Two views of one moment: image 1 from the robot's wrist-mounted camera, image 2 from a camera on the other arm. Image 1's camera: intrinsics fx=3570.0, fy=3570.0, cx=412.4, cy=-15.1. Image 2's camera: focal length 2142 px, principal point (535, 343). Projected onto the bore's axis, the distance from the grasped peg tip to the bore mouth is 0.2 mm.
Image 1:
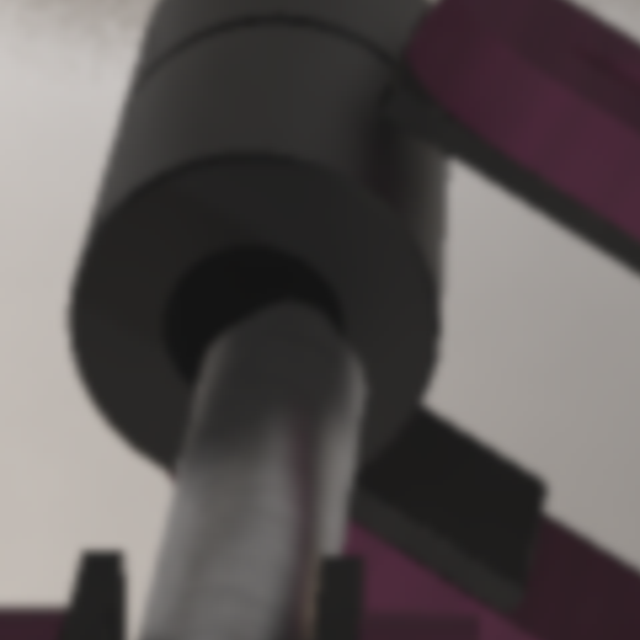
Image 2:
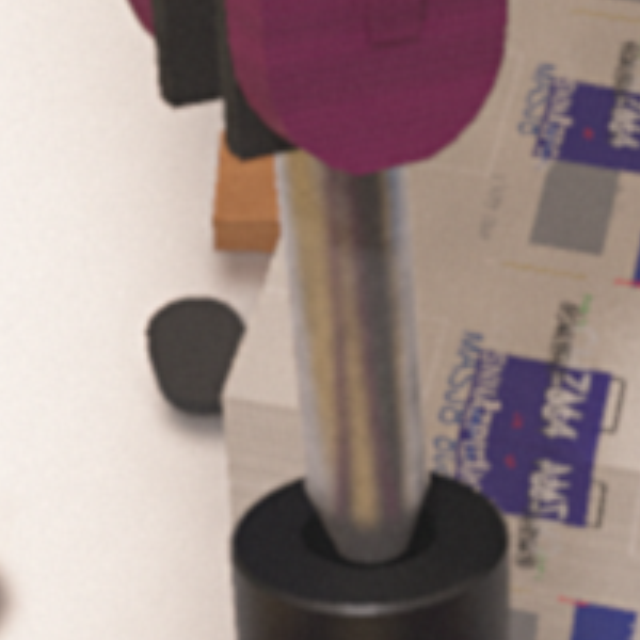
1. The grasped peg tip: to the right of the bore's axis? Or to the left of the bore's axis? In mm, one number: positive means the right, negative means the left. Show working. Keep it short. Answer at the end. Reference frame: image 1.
Tip at (291, 344), bore at (253, 329)
Gap along the axis ≈ 0.2 mm
Pushed straight in, it lands at (291, 342)
Its miss has a component of 39.2 px to the right
Scale that way ≈ 19.05 px/mm
Offset = 39.2 / 19.05 = 2.1 mm
=> +2.1
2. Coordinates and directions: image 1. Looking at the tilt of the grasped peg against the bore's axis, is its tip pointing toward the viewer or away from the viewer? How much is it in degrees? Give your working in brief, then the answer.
Tip at (291, 344)
20 mm back along its center line: (254, 533)
If it were straight, that would be at (265, 523)
The difference has a component of 11.3 px away from the viewer
At about 18.92 px/mm, that's 11.3 / 18.92 = 0.6 mm
Its tail end leans asin(0.6 / 20) = 2° that way, so its tip points toward the viewer
=> 2 deg toward
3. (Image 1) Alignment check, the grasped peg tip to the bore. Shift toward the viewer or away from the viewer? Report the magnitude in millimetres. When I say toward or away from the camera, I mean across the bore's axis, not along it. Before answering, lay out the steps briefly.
Image 1: tip at (291, 344), bore at (253, 329)
Image 2: tip at (372, 543), bore at (369, 531)
Let g be the gap along the axis, d the offset away from image 1's camera, and s the offset to the right in image 1
s ≈ 2.1 mm
In image 1 it looks 0.5 mm out along the axis: 0.42 g + 0.91 d - 0.01 s = 0.5
In image 2 it looks -0.9 mm out along the axis: 0.85 g - 0.15 d - 0.5 s = -0.9
Solving: g = 0.3 mm, d = 0.5 mm
=> 0.5 mm toward
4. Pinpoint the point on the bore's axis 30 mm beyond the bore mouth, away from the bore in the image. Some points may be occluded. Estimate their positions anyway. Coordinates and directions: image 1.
(206, 610)
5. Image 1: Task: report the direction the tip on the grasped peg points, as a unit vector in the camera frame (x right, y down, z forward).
[0.06, -0.35, 0.93]
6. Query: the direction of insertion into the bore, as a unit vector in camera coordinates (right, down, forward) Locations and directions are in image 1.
[0.03, -0.33, 0.94]
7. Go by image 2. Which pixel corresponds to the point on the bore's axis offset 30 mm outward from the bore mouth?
(353, 130)
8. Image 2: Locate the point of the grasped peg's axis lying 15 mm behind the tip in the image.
(357, 349)
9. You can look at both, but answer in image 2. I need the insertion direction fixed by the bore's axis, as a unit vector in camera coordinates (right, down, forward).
[0.00, 0.90, 0.44]
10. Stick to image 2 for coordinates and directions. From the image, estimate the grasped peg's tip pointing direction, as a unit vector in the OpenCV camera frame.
[0.04, 0.90, 0.43]
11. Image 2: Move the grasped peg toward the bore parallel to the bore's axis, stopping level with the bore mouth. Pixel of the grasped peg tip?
(373, 546)
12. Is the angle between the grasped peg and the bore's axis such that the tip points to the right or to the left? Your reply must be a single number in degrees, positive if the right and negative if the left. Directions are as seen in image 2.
+2
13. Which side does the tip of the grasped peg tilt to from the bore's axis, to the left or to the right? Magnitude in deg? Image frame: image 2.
2 deg right
